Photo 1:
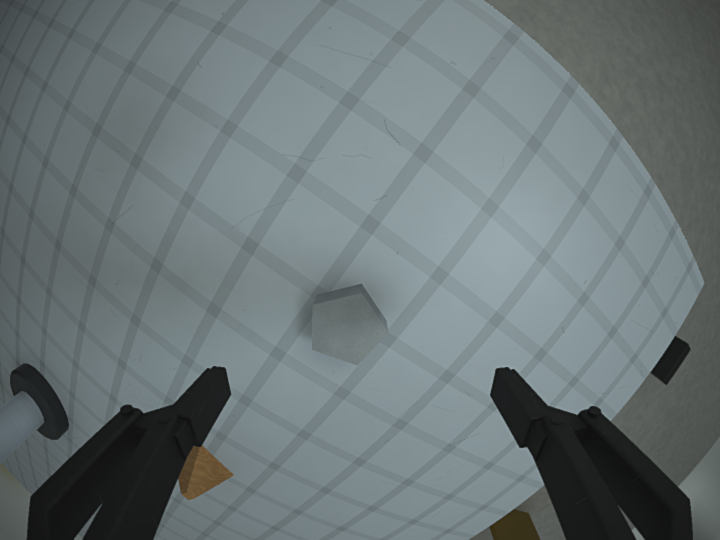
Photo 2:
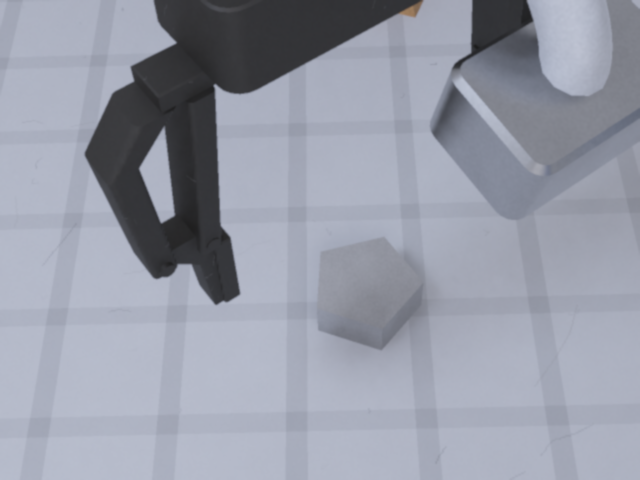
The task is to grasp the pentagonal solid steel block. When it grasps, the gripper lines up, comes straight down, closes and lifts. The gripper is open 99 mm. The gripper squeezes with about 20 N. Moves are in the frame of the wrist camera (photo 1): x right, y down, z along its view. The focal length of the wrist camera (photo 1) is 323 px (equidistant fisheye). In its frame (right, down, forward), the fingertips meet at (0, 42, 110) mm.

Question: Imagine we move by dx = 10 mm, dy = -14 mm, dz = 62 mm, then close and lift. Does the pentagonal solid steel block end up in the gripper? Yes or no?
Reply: Yes

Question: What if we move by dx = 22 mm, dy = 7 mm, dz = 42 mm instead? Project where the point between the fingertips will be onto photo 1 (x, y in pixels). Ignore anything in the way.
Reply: (405, 369)

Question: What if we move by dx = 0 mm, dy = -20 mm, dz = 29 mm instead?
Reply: (360, 321)

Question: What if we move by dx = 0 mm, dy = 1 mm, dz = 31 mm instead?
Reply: (360, 365)

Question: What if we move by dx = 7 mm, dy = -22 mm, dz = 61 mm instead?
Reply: (373, 307)

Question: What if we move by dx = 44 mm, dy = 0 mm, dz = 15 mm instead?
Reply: (466, 371)

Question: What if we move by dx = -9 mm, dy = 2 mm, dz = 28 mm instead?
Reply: (339, 370)
